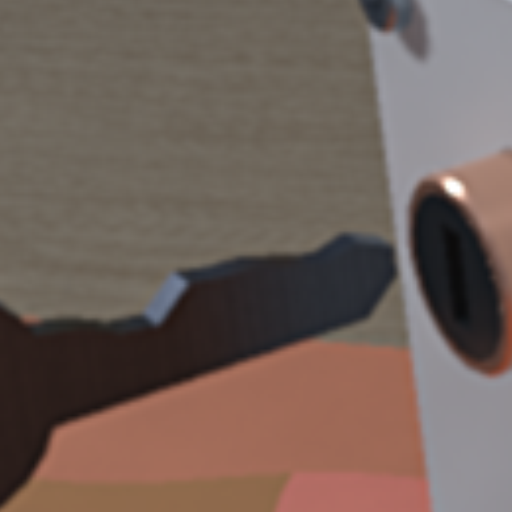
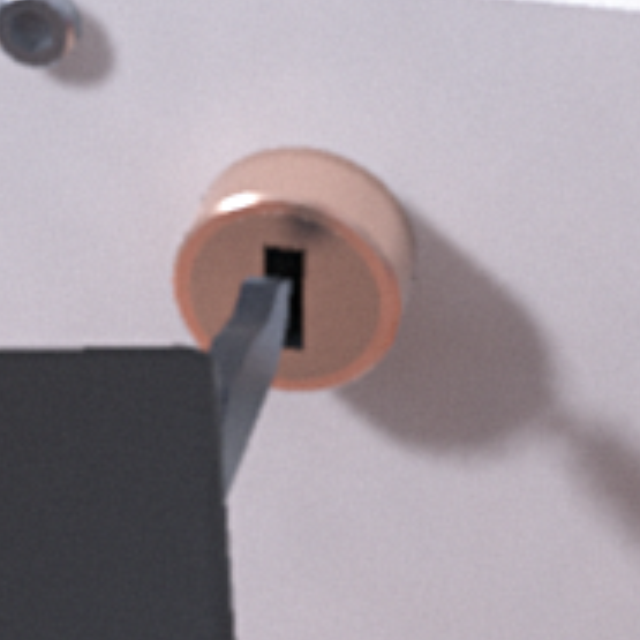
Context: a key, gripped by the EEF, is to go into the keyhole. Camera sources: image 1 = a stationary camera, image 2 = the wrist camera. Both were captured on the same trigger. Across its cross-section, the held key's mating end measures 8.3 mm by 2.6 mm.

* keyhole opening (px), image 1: (456, 277)
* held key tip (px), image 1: (388, 255)
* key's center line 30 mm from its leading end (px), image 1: (35, 375)
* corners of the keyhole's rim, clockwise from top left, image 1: (441, 222), (460, 234), (472, 333), (453, 320)
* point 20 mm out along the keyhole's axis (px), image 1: (231, 355)
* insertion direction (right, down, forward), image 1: [0.81, -0.28, 0.51]
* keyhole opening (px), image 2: (283, 298)
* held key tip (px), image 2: (269, 293)
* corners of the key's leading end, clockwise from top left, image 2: (251, 275), (288, 280), (287, 310), (251, 305)
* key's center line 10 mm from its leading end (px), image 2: (237, 371)
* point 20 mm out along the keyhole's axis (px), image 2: (220, 455)
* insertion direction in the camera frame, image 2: [0.26, -0.52, 0.82]
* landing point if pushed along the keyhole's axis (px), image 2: (286, 251)
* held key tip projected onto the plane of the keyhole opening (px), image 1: (452, 233)

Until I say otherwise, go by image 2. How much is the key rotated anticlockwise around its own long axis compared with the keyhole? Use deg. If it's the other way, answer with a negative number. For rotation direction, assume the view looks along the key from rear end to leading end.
0

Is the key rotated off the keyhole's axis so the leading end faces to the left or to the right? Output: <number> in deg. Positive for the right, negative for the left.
0

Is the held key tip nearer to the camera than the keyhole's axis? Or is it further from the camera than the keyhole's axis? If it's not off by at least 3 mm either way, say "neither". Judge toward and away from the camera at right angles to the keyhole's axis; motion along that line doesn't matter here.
nearer

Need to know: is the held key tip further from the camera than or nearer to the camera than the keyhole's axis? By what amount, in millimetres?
nearer, 4 mm

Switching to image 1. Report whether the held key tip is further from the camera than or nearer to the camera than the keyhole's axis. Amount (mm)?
nearer, 2 mm

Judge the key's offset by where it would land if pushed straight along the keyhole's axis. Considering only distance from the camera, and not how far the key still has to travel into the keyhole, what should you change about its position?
Move it farther from the camera
